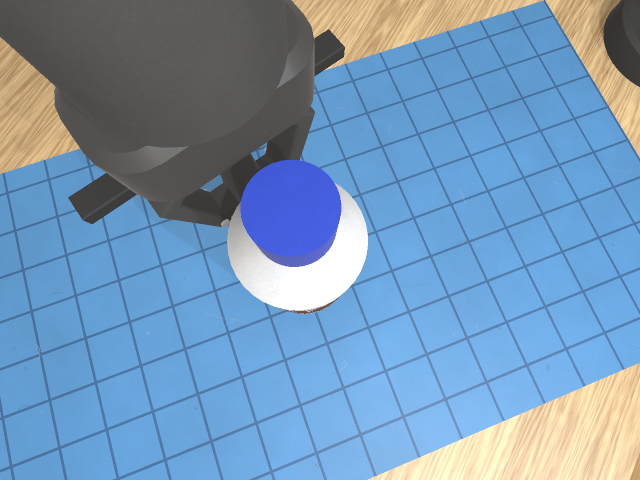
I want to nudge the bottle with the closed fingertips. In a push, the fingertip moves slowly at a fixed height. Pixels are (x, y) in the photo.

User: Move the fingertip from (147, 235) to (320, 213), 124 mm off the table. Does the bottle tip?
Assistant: Yes

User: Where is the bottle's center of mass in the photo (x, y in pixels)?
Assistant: (301, 255)
